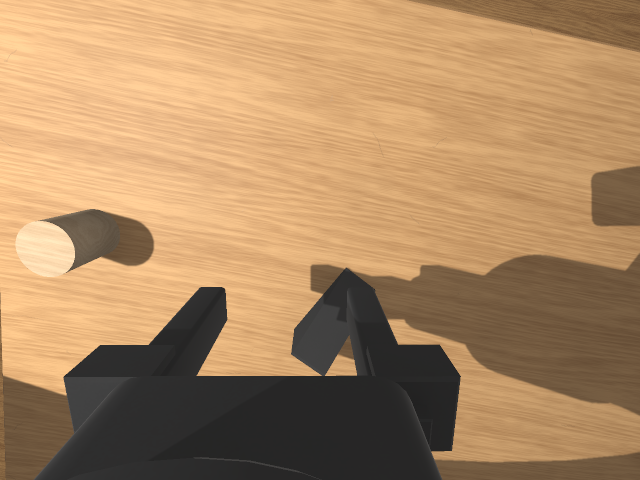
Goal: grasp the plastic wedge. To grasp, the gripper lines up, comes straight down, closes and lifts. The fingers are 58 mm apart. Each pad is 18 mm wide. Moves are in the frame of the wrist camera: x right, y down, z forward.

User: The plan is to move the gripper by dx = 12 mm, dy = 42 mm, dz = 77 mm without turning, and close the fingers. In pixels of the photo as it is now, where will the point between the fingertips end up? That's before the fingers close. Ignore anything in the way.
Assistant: [315, 343]

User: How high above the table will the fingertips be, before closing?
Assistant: 16 mm

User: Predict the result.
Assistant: It's held firmly, and lifts cleanly.

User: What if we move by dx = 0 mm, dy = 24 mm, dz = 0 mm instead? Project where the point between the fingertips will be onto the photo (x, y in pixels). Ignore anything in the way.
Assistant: [286, 354]

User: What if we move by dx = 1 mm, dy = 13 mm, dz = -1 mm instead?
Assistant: [289, 331]

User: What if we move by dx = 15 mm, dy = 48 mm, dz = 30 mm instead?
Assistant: [317, 379]
